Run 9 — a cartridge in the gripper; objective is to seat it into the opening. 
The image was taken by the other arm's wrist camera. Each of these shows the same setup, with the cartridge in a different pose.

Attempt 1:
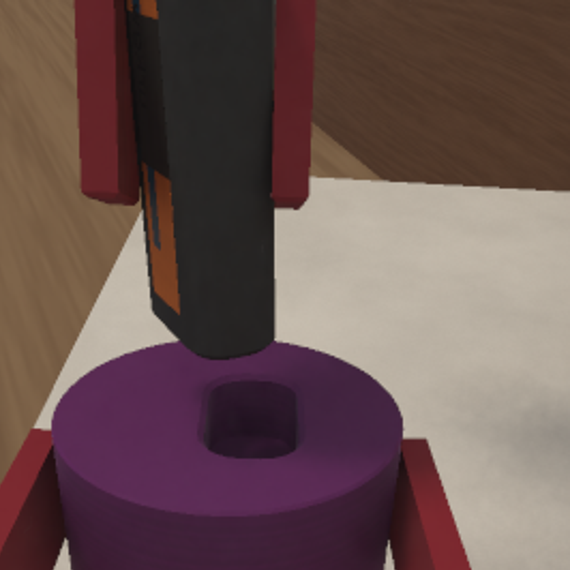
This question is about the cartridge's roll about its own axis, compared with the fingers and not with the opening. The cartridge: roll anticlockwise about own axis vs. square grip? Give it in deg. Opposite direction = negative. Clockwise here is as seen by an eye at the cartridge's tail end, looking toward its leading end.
26
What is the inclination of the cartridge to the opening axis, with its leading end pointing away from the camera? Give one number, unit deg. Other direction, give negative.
0
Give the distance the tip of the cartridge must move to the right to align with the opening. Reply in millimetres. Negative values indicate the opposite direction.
5.8
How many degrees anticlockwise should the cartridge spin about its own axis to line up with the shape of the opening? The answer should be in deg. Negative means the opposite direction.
-26

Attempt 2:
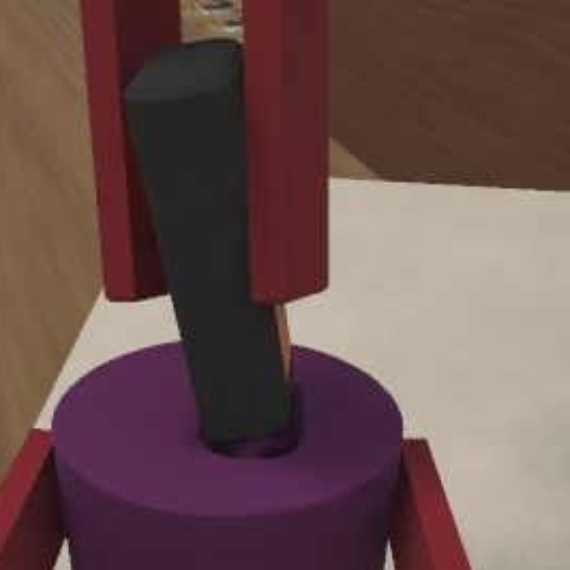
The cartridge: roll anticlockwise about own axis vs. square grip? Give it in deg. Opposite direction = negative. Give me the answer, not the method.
15
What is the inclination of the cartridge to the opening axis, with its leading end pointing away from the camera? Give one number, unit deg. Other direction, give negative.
3
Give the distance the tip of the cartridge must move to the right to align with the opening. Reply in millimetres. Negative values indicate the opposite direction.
0.3
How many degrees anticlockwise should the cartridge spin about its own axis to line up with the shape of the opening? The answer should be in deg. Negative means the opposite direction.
4

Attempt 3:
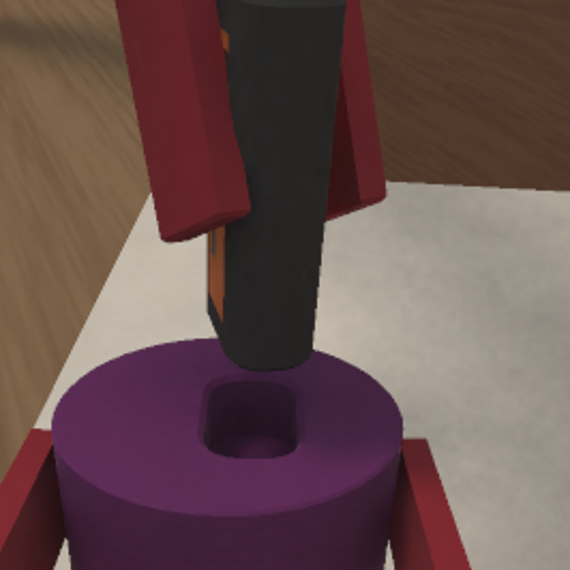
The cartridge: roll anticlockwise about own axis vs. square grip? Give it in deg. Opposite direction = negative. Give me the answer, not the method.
-17
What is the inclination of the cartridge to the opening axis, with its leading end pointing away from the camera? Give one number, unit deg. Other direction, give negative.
4
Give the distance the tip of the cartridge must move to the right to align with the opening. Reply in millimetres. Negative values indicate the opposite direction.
-0.6
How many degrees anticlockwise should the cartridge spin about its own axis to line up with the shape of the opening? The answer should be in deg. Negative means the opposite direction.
-15

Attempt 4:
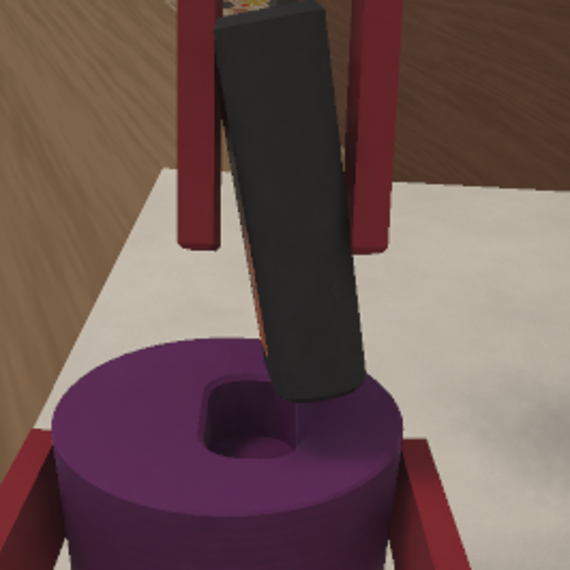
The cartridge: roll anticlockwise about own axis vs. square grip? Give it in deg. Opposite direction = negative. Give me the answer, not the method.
7
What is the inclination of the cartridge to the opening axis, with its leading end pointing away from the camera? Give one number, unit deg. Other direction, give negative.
-7
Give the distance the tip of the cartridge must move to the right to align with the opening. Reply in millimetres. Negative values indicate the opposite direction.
-8.7
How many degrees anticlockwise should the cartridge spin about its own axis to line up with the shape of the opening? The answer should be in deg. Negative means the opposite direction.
-8
